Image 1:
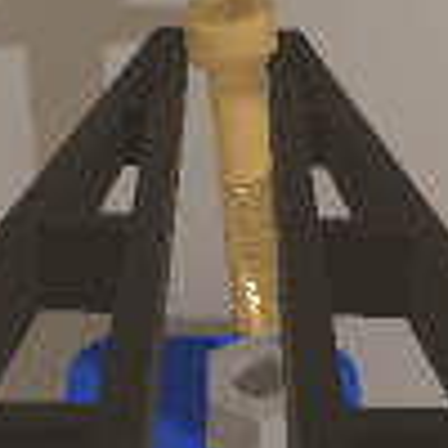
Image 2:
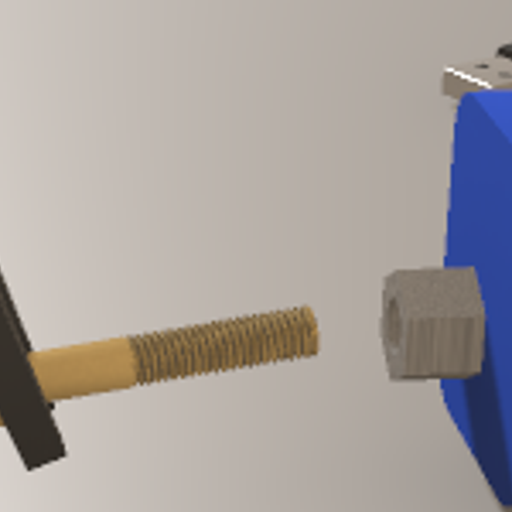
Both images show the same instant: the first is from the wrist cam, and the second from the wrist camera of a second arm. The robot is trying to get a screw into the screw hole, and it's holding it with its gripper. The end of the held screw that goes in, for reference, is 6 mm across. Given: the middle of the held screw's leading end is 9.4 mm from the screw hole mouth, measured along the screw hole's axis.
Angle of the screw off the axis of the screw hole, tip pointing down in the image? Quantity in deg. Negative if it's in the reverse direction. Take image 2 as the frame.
-7
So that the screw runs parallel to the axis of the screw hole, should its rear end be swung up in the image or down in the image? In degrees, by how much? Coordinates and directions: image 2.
7 deg up
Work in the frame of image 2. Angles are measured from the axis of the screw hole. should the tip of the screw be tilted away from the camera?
no
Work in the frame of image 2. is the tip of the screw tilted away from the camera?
yes
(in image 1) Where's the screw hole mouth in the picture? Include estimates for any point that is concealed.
[259, 375]
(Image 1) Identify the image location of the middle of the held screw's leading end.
[260, 318]
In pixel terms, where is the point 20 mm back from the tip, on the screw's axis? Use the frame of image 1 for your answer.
[245, 175]
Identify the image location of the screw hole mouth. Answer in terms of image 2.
[393, 325]
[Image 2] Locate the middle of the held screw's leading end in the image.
[311, 330]
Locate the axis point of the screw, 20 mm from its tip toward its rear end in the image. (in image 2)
[139, 360]
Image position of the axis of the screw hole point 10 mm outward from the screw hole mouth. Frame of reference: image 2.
[306, 329]
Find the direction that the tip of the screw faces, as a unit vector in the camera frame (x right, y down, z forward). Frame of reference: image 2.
[0.98, -0.17, 0.14]
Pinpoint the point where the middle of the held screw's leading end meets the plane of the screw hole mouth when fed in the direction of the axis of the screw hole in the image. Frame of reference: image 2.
[394, 327]
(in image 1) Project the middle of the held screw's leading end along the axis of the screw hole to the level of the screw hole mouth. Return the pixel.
[258, 375]
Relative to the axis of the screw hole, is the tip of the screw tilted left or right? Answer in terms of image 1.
right
